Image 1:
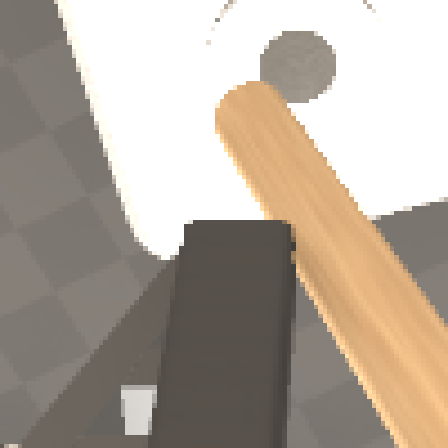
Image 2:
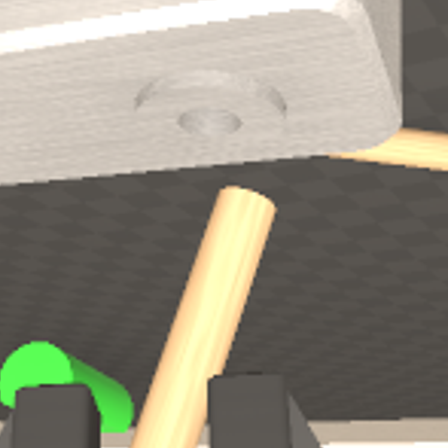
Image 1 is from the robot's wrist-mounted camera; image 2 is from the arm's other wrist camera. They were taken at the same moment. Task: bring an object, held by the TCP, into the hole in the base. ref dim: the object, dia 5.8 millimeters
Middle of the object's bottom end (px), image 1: (249, 116)
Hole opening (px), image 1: (298, 66)
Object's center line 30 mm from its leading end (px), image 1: (391, 334)
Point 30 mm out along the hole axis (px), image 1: (320, 245)
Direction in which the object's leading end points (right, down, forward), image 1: [-0.35, -0.30, 0.89]
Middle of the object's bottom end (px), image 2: (247, 202)
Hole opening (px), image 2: (209, 122)
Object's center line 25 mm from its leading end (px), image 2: (164, 443)
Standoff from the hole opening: 8.8 mm
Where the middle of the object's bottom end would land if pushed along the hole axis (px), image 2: (250, 120)
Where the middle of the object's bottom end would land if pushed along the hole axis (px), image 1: (247, 72)
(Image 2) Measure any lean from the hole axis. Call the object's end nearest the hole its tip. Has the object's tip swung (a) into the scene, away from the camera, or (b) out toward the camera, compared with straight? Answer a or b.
a
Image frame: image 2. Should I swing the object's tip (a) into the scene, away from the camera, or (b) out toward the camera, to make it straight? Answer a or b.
b
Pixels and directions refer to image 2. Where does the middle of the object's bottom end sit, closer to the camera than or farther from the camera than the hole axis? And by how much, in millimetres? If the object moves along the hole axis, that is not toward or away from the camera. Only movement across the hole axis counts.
Closer, 0.7 mm
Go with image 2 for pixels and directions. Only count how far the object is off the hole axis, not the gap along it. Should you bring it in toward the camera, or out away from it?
Out away from it
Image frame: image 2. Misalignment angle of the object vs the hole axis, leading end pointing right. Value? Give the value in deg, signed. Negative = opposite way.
+15
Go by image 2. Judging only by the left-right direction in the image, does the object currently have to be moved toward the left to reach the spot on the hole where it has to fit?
Yes
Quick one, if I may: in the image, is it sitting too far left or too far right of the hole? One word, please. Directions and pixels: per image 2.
right
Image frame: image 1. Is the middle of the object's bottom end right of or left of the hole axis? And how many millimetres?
Left, 4.2 mm
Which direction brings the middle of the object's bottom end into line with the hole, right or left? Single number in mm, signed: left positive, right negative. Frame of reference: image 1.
-4.2
